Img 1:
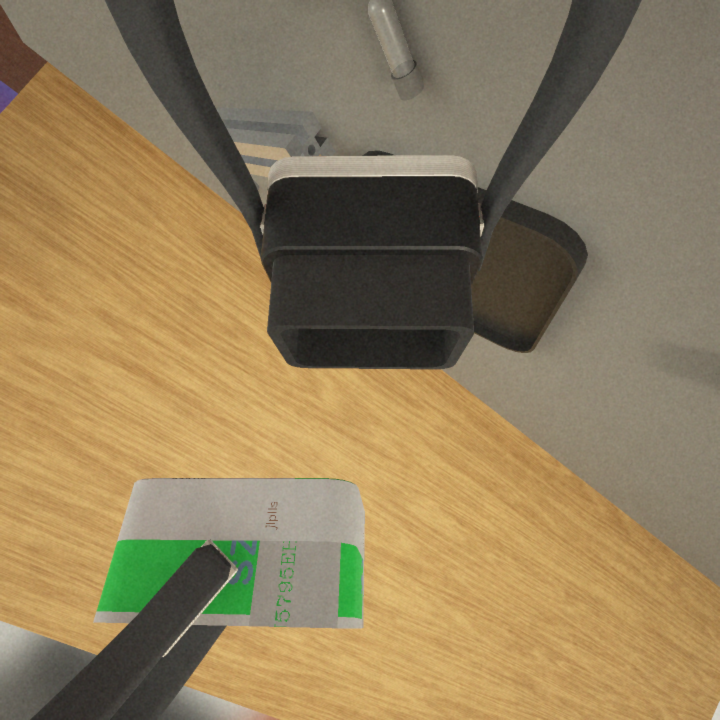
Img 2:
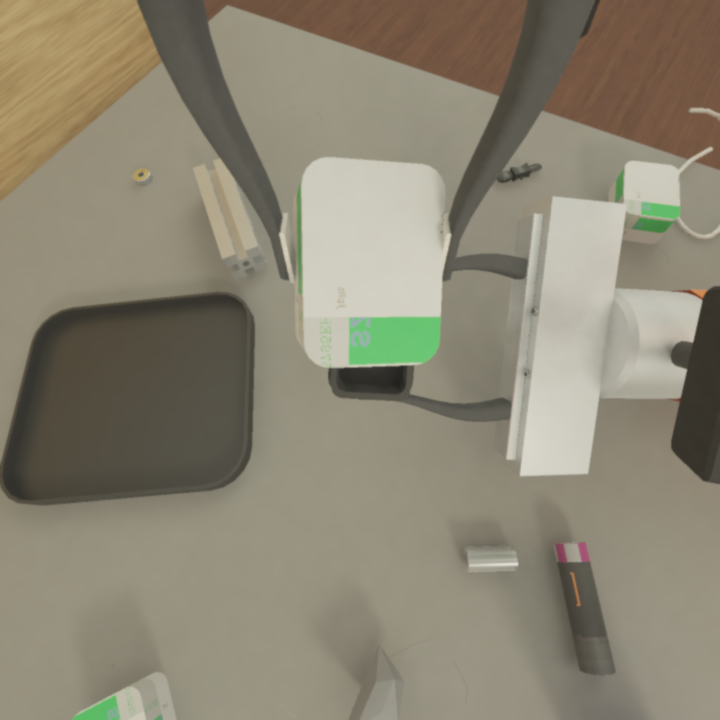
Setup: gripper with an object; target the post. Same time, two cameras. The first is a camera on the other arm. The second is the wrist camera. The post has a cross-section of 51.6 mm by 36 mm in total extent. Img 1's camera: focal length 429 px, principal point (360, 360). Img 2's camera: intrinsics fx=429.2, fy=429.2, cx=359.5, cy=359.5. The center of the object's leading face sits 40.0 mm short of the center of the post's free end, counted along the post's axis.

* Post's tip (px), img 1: (370, 350)
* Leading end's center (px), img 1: (260, 499)
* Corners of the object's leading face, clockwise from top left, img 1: (122, 477), (356, 477), (366, 515), (190, 514)
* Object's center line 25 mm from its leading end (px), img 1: (245, 604)
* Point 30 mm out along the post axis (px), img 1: (368, 460)
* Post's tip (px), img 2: (373, 343)
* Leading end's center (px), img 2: (353, 270)
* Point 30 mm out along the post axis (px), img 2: (374, 353)
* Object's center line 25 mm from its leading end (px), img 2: (371, 268)
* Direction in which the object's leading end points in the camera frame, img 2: [-0.22, -0.17, 0.96]
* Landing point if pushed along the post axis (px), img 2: (356, 275)
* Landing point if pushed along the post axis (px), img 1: (272, 359)
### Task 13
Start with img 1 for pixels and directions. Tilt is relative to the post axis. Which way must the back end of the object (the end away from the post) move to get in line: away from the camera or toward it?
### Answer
Away from the camera
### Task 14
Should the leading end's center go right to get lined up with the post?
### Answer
Yes
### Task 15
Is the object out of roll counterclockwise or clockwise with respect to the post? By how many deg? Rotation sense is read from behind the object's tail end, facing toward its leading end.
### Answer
Counterclockwise, 2.6°
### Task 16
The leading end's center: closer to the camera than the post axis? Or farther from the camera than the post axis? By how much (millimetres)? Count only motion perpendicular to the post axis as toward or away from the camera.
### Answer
Farther, 13 mm
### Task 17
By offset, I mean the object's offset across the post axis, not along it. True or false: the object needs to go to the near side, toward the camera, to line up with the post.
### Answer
True
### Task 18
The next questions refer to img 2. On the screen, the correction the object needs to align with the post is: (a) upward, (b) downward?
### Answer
(b) downward
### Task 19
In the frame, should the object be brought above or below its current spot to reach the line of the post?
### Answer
Below
